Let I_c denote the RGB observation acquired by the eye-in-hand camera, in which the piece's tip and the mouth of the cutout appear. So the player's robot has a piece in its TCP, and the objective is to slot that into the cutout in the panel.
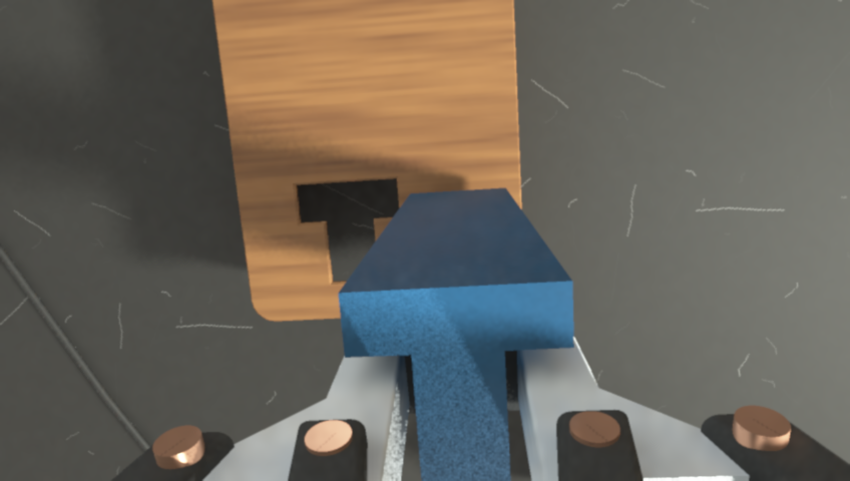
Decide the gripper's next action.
Shift the piece 31.9 mm to the left. Then push it straight in.
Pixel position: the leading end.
[460, 237]
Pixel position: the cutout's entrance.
[350, 232]
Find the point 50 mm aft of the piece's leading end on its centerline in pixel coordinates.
[460, 286]
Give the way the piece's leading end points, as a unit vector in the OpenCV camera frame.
[0.06, -0.19, 0.98]
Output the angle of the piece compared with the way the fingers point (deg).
9.9°
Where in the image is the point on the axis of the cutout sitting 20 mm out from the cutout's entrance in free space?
[336, 246]
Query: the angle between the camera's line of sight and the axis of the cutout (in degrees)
14.9°
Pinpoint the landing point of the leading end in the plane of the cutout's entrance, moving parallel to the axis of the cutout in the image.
[460, 232]
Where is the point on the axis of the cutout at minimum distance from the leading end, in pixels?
[345, 237]
